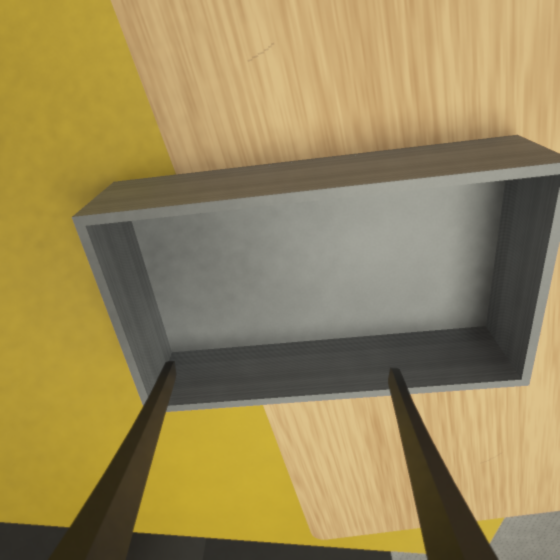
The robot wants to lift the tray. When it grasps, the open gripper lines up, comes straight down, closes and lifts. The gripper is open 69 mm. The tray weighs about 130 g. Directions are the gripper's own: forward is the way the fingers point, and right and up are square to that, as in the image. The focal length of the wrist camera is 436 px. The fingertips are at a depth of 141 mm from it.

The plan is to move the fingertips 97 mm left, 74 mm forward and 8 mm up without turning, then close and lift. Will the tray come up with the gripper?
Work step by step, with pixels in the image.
Open fingertips: (2, 243) and (150, 247)
Their height above the table: 16 mm
Way in: clear.
The fingers overlap it by 29 mm from their tips.
Width at the pads: 6 mm
Once gripped, the pads press on it head-on.
Weight: about 130 g
Center of mass: (319, 275), 92 mm horizontally from the middle of where it's gripped
The pads can hold that.
Answer: Yes.
